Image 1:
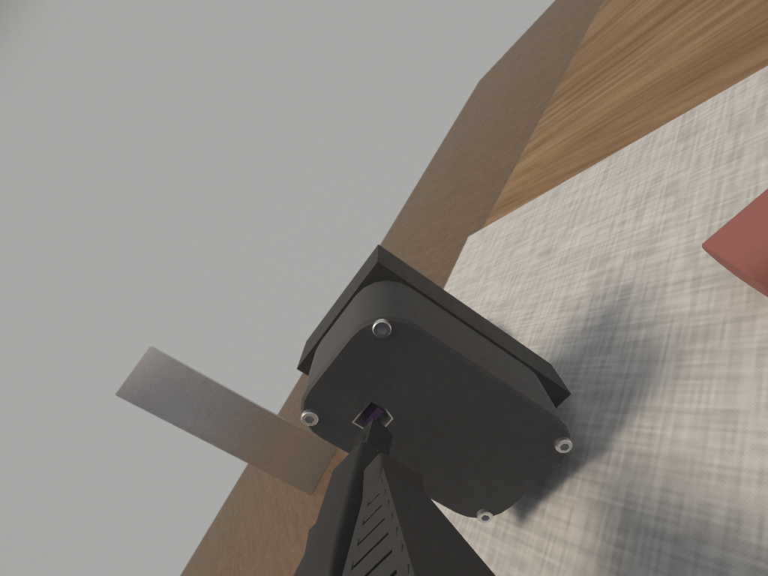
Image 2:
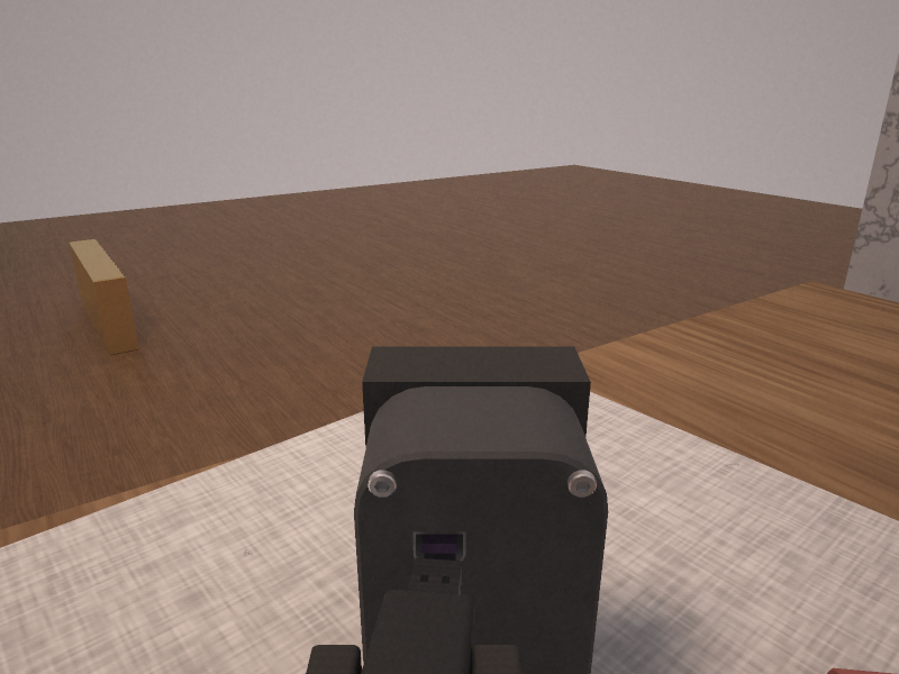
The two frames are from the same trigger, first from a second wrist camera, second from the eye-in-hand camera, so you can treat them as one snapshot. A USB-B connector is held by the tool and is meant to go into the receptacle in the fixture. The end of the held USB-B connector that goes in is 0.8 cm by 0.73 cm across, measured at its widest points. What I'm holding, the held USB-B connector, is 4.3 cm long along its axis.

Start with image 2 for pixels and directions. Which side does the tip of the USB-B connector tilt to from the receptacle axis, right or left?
right

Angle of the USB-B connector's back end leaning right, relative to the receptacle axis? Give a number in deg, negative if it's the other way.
-6

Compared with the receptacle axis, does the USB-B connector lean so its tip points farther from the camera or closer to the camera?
farther

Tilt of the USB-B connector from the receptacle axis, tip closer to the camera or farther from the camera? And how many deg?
6° farther

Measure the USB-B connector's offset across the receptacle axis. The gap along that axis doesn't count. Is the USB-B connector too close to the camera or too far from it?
Too far

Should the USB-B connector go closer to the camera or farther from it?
Closer

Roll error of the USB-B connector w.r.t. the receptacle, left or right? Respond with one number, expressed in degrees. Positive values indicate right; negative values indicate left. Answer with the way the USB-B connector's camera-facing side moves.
0
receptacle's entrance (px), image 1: [374, 418]
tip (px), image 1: [375, 433]
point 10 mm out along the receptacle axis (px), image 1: [373, 444]
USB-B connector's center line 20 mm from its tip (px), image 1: [361, 496]
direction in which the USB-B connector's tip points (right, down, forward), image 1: [0.15, -0.39, 0.91]
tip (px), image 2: [439, 576]
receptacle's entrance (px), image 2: [439, 551]
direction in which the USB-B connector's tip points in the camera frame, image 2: [0.11, -0.27, 0.96]
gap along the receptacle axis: 6 mm
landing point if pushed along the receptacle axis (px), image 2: [439, 554]
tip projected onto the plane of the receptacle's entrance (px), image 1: [376, 419]
